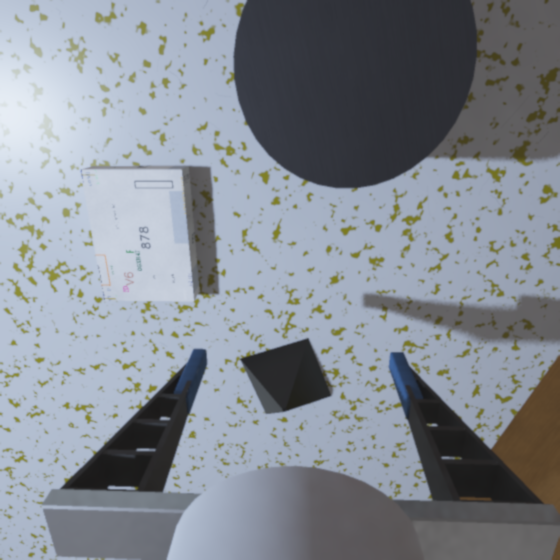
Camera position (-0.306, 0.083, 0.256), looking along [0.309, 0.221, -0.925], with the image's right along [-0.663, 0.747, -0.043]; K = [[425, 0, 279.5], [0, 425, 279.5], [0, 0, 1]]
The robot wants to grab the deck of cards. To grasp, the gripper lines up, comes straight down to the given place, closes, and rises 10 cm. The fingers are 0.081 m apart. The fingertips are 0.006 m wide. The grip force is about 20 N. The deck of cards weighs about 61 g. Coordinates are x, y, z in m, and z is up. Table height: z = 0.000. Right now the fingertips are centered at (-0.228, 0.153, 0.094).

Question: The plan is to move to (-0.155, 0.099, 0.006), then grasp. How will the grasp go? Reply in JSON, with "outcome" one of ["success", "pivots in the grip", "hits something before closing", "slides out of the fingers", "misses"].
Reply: {"outcome": "misses"}

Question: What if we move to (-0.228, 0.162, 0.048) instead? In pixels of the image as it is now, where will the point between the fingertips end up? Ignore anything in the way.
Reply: (310, 322)

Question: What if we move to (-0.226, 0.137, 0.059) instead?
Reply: (272, 306)

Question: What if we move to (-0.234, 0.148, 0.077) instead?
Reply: (298, 325)

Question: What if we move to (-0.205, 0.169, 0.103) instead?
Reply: (288, 421)

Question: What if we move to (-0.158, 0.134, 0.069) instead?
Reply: (183, 394)

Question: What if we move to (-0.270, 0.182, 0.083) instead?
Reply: (406, 325)

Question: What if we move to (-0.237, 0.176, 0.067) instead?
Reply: (342, 344)

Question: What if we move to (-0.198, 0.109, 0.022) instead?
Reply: (209, 281)
